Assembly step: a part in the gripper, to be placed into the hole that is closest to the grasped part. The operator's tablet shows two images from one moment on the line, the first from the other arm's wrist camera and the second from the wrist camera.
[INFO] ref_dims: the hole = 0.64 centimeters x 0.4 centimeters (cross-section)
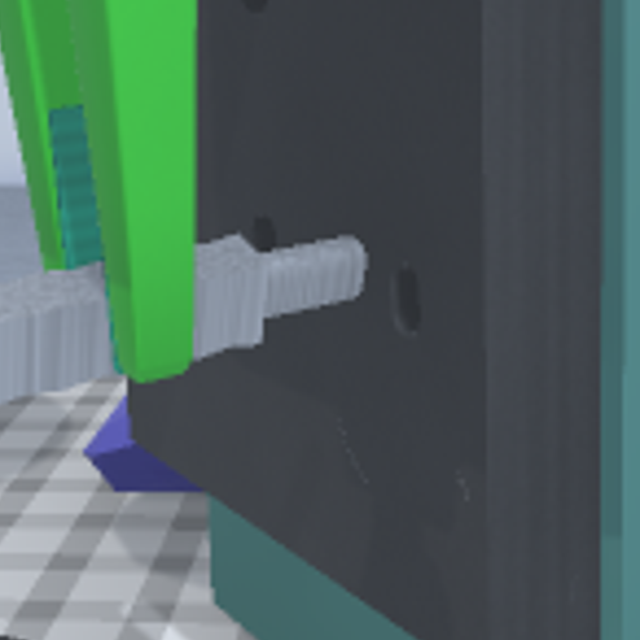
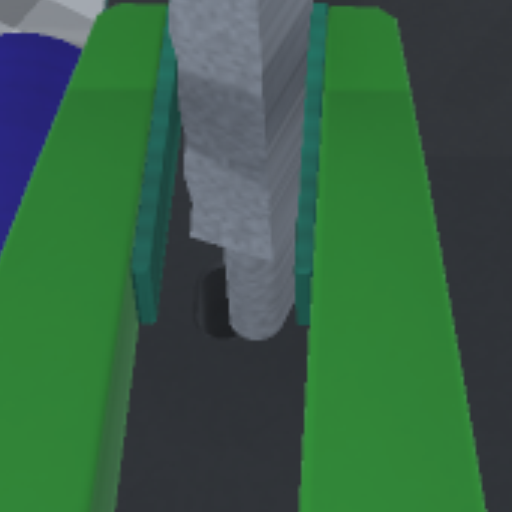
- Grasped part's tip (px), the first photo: [353, 266]
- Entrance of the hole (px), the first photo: [405, 300]
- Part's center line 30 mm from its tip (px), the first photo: [52, 330]
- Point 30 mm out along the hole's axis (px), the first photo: [104, 351]
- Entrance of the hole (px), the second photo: [226, 299]
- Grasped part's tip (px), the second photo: [264, 307]
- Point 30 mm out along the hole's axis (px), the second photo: [208, 15]
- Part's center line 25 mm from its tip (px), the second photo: [247, 56]
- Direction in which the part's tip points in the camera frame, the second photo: [-0.02, 0.72, 0.69]
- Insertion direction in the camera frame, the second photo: [-0.04, 0.69, 0.72]
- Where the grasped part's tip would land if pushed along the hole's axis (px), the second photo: [265, 336]
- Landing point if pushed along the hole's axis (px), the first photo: [386, 261]
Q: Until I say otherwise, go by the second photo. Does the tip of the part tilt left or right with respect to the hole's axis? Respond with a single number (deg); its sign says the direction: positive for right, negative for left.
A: 1
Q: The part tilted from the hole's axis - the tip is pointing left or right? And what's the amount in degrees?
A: Right, 1 degree
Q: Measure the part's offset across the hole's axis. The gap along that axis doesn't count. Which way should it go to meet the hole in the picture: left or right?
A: Left
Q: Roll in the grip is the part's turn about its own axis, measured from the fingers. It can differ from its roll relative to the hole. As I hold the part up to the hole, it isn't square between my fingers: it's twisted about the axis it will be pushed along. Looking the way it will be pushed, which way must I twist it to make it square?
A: Counterclockwise
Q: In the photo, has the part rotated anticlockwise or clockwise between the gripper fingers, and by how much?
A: It has rotated 20° clockwise between the fingers.
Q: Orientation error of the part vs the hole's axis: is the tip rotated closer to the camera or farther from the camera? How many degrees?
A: Closer, 3 degrees
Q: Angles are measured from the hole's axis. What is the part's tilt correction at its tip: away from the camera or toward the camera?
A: The tip needs 3° away from the camera.
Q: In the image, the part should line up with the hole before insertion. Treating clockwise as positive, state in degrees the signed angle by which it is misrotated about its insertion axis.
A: +20°
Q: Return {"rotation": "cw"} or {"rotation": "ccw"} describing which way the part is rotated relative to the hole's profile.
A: {"rotation": "cw"}
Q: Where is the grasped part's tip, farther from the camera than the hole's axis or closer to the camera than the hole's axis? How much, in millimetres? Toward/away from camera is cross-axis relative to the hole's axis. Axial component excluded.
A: Closer, 3.5 mm
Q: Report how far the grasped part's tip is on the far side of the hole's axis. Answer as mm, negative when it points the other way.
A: -3.5
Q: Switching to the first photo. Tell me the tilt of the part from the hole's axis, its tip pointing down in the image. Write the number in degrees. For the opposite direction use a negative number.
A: -3
